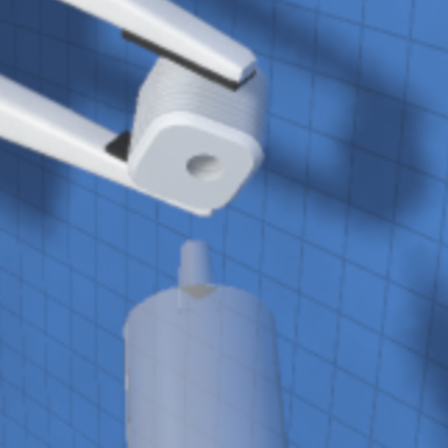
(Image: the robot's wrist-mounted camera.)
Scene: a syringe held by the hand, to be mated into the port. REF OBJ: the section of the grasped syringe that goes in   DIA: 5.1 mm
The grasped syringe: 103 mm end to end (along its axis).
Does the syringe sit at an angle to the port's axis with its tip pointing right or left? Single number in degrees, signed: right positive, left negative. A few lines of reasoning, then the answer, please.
Tip at [195, 249]
30 mm back along its center line: [206, 437]
If it were straight, that would be at [173, 432]
The difference has a component of 33.9 px right
At about 7.94 px/mm, that's 33.9 / 7.94 = 4.3 mm
Its tail end leans asin(4.3 / 30) = 8° that way, so its tip points left
Answer: -8
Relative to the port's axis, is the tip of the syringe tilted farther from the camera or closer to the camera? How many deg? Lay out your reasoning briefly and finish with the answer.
If it were straight, the syringe would be seen about 50° from end-on
It's seen about 52° from end-on
Its tail end leans 52 - 50 = 2° farther from the camera, so its tip points closer to the camera
Answer: 2 degrees closer
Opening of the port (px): [205, 167]
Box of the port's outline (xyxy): [186, 154, 224, 180]
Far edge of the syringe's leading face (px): [193, 258]
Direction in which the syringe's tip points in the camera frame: [-0.04, -0.89, 0.46]
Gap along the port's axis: 13.6 mm
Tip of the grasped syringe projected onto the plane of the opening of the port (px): [203, 177]
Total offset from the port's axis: 2.1 mm
